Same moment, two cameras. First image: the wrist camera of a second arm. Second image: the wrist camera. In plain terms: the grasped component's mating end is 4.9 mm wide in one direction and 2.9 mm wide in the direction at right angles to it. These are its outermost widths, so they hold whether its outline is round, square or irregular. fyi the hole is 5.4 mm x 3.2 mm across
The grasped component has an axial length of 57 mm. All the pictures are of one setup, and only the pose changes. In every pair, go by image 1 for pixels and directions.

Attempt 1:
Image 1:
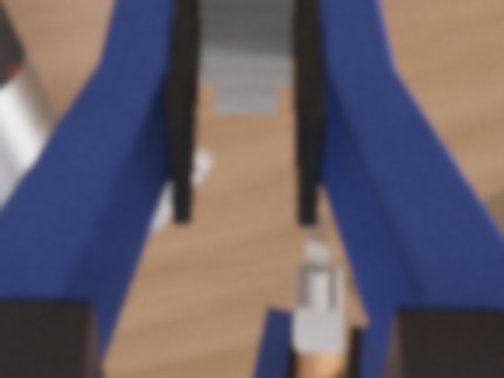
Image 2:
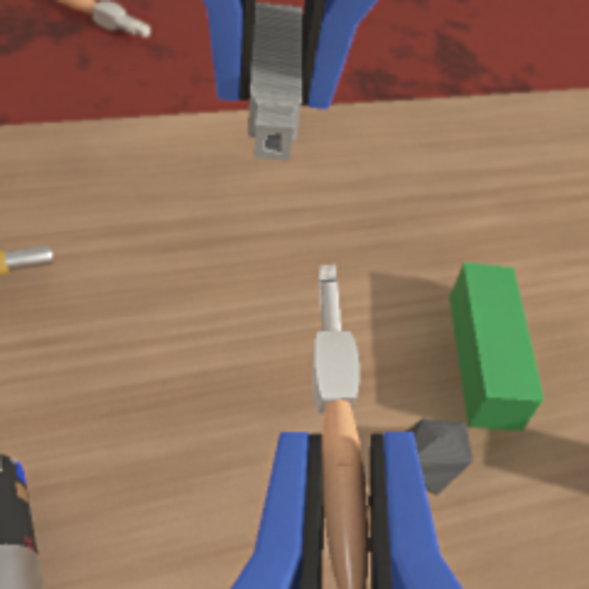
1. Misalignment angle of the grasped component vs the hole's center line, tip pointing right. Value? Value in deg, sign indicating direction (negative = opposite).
-3

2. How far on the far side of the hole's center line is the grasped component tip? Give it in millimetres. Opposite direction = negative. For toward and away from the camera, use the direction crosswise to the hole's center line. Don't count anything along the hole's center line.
-0.1

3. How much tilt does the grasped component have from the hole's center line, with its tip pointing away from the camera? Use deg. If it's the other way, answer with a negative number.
-1

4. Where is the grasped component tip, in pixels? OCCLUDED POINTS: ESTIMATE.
(317, 229)

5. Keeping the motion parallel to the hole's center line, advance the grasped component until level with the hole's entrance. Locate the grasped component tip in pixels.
(327, 87)

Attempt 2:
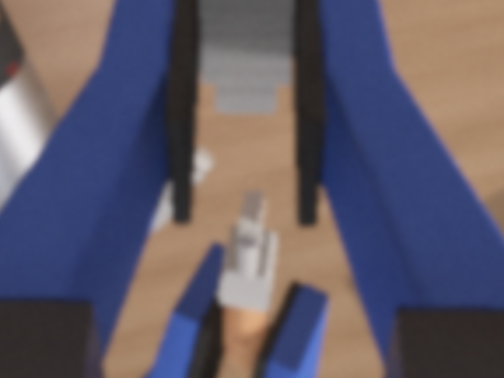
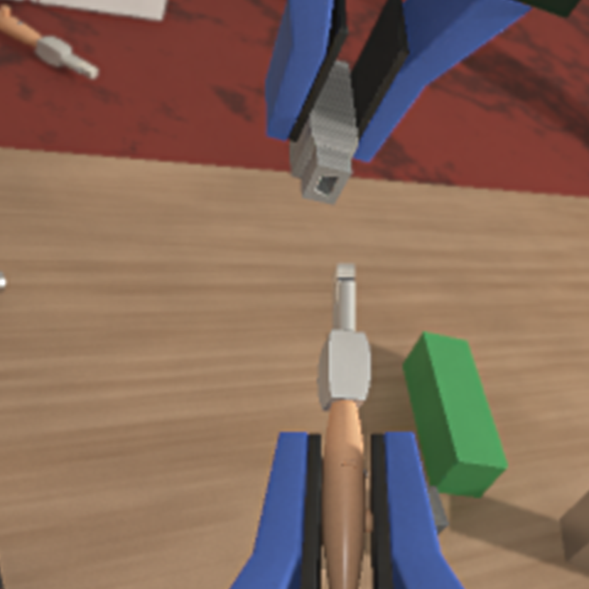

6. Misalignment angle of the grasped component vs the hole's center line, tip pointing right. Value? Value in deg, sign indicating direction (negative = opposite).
1

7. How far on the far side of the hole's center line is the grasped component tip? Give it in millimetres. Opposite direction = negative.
-1.9

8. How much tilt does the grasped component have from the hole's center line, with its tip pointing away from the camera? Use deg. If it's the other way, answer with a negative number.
-9

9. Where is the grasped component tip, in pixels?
(252, 205)

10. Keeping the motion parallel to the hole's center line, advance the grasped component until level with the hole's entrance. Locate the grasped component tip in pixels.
(253, 94)

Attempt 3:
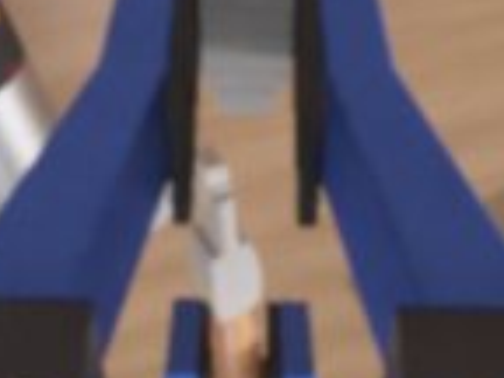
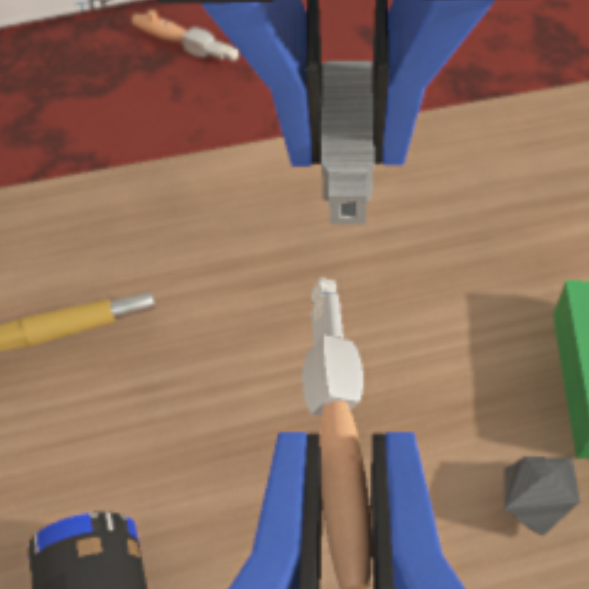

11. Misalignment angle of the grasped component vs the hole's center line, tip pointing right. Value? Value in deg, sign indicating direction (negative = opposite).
-5

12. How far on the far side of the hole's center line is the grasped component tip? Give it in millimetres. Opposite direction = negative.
0.9

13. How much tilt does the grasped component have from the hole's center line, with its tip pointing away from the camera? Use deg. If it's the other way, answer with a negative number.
9

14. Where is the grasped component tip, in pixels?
(208, 157)

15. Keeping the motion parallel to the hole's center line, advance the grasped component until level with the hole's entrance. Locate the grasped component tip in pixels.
(206, 75)

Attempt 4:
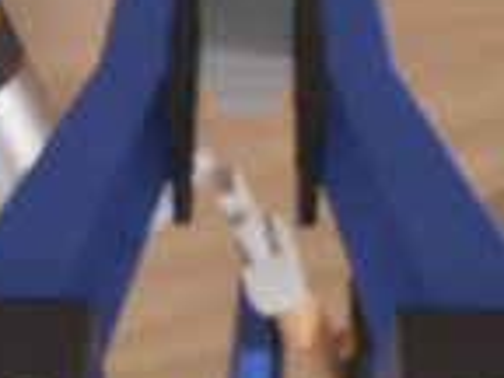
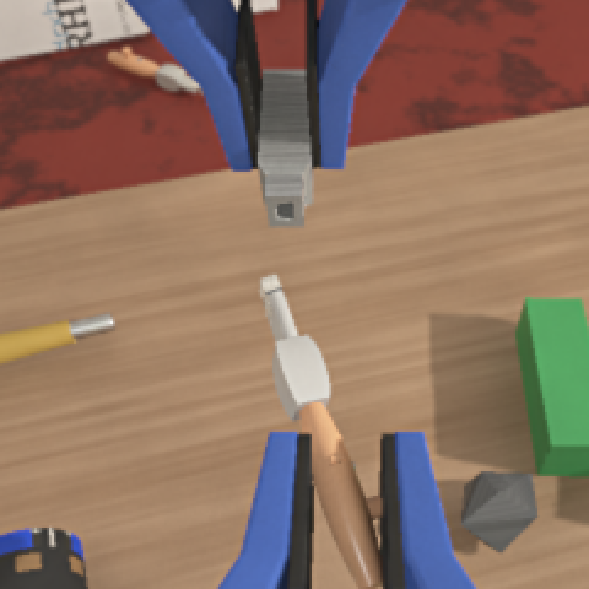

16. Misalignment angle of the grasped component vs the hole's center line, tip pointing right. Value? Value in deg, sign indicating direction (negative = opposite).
-18

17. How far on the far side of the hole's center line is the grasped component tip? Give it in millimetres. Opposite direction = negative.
-1.6

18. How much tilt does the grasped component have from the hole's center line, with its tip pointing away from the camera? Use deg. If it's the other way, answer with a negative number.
0

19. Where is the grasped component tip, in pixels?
(225, 180)

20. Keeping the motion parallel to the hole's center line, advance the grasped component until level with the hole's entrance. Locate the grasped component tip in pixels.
(224, 92)

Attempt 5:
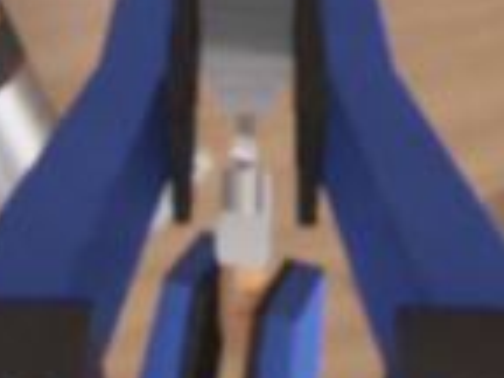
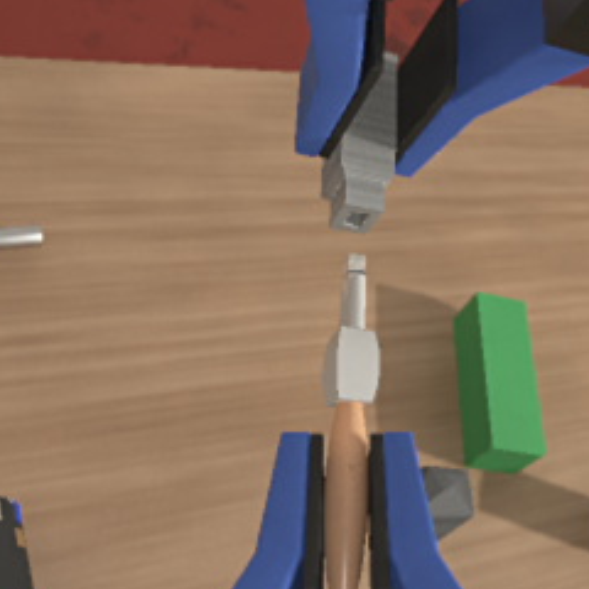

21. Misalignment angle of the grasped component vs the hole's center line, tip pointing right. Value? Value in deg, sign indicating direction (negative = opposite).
0

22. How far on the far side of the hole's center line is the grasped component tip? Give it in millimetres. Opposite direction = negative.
0.0

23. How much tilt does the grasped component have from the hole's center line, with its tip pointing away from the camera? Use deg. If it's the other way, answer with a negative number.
0

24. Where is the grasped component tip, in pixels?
(244, 122)

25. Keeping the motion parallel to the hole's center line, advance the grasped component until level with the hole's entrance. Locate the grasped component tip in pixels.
(244, 81)

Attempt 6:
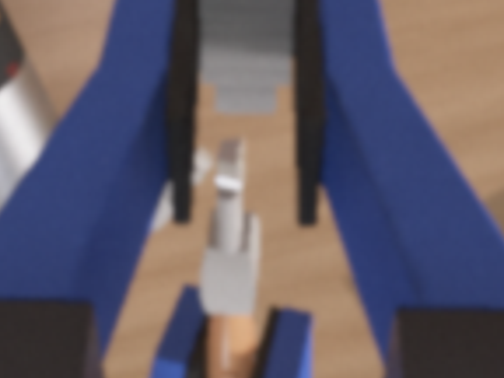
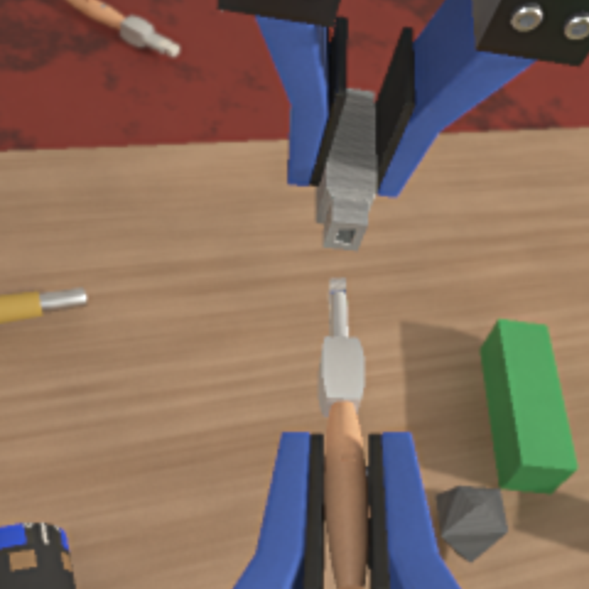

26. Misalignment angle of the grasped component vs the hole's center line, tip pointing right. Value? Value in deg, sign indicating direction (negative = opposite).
0

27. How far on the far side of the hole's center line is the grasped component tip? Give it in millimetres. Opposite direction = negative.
-1.2

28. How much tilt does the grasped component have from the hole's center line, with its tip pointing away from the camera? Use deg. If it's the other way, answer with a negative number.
9

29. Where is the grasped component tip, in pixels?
(229, 150)

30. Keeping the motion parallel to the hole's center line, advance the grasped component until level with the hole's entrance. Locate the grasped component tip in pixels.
(229, 89)
